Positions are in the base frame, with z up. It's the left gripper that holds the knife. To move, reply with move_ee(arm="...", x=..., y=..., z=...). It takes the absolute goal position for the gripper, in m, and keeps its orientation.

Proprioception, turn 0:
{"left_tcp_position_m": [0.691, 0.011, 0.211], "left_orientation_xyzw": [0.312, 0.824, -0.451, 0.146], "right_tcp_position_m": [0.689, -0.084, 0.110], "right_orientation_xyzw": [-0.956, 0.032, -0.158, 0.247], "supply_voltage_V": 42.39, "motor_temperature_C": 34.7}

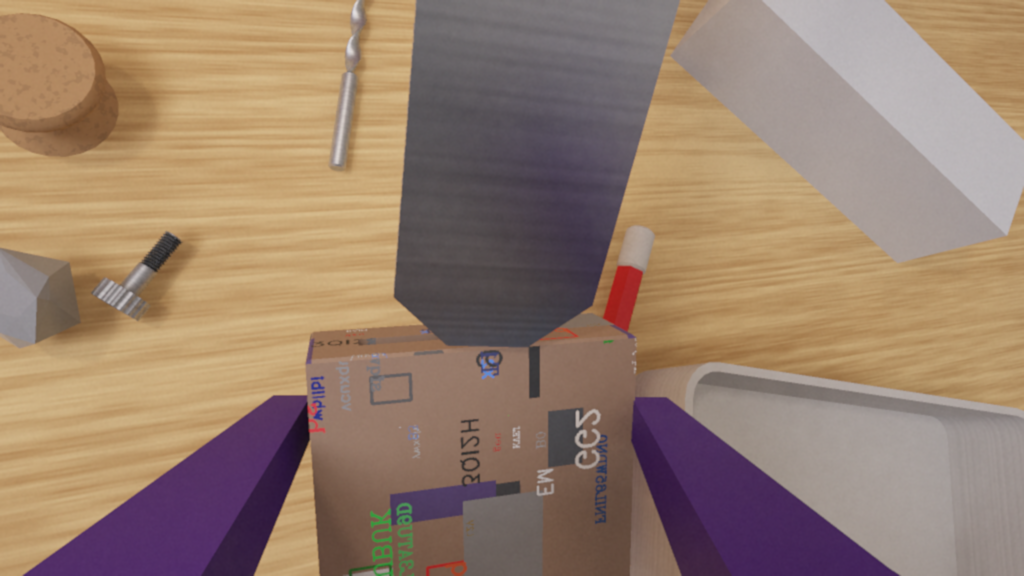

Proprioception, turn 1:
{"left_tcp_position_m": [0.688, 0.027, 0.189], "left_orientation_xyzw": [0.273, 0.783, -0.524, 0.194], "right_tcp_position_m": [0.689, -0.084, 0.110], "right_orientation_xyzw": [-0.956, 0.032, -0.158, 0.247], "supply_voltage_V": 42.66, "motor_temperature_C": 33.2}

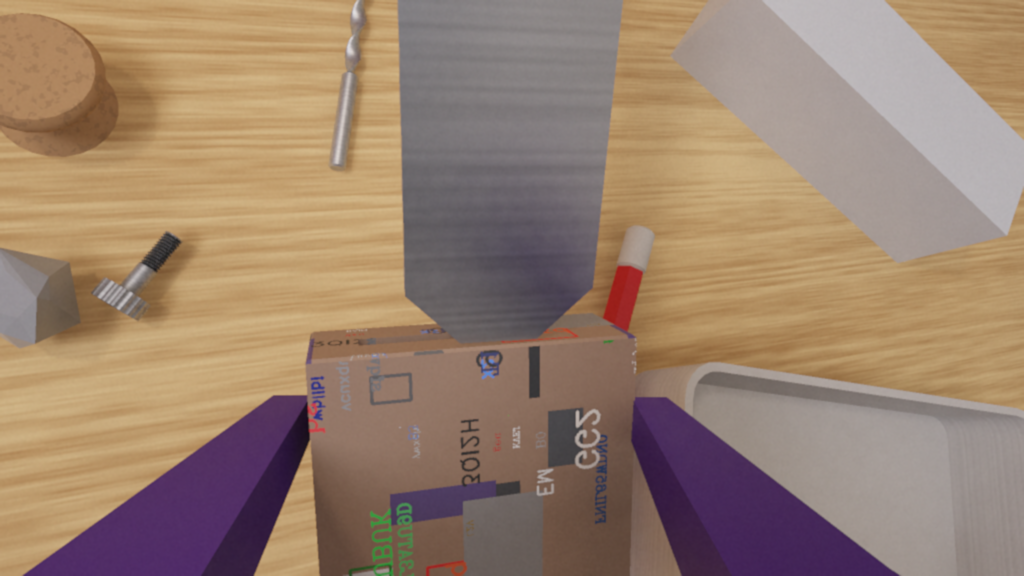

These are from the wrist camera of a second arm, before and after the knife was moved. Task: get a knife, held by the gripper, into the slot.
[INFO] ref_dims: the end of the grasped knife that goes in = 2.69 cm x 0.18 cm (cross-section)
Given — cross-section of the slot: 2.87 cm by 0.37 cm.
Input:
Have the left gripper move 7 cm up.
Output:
move_ee(arm="left", x=0.688, y=0.027, z=0.259)
